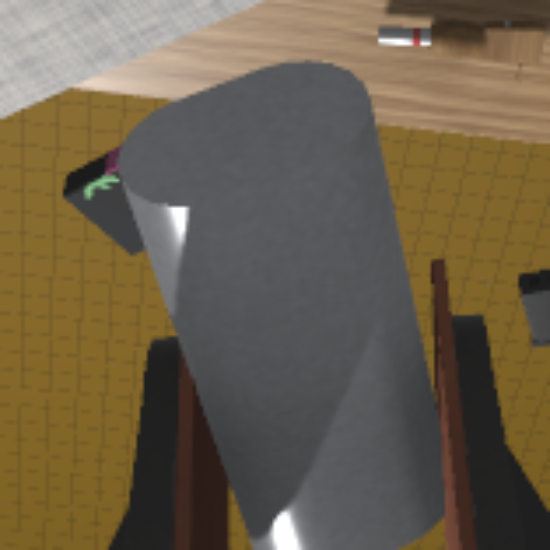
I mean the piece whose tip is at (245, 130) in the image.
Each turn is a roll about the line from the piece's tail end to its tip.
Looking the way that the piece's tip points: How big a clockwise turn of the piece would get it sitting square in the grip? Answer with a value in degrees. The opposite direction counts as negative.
-20
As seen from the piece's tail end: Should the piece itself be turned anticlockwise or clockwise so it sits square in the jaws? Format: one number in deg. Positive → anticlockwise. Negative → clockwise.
20
